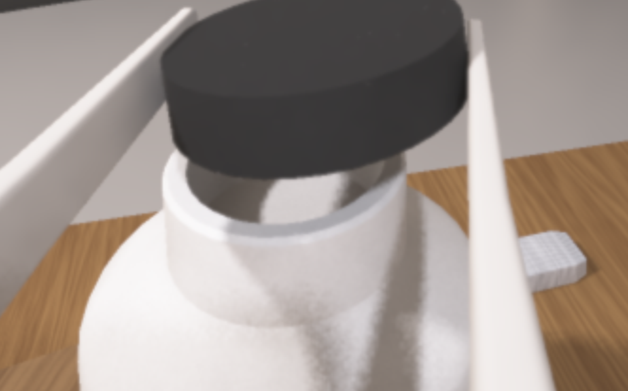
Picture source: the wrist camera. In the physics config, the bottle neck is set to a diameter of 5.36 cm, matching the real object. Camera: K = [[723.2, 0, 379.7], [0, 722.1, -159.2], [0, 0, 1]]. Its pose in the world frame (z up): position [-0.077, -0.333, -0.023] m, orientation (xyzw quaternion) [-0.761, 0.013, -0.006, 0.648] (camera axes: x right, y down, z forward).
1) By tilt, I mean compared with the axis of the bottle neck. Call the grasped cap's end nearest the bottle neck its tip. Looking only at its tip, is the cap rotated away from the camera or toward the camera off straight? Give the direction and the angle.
Toward the camera, 4.4°

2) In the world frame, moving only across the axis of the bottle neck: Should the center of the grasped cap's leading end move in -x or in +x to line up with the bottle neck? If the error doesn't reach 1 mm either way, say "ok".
-x

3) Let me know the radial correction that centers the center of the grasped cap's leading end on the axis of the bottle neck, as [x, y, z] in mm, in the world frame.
[-9.2, 11.8, 0.0]

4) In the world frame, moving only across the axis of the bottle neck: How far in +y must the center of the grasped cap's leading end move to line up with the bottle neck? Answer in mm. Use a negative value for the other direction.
12

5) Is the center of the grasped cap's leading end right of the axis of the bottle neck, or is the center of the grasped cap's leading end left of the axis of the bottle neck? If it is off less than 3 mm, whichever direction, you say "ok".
right

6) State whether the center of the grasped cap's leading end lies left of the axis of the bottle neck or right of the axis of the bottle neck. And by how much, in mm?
8 mm right

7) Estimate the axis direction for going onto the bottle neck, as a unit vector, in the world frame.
[0.00, 0.00, -1.00]

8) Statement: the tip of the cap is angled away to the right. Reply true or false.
true

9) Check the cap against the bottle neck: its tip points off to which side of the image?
Right

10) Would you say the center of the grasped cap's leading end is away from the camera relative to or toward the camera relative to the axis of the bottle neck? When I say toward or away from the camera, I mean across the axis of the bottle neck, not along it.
toward

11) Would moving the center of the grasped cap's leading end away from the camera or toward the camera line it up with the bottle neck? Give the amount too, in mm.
13 mm away

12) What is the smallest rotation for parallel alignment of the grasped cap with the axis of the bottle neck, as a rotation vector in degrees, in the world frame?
[4, 7, 0]

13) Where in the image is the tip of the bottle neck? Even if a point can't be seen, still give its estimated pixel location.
[286, 157]

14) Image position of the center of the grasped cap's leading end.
[323, 96]

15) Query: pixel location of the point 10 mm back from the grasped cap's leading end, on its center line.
[317, 48]

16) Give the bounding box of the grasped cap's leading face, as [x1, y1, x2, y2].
[171, 39, 470, 180]

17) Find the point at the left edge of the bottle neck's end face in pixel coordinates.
[169, 166]

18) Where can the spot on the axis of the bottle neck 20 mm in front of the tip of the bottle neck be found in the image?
[284, 73]

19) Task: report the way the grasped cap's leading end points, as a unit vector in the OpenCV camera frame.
[0.12, 0.99, 0.10]

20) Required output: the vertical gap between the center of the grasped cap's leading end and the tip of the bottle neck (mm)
21

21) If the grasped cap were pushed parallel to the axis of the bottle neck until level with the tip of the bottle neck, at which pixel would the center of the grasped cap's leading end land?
[325, 189]

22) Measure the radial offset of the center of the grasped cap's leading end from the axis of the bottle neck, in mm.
15
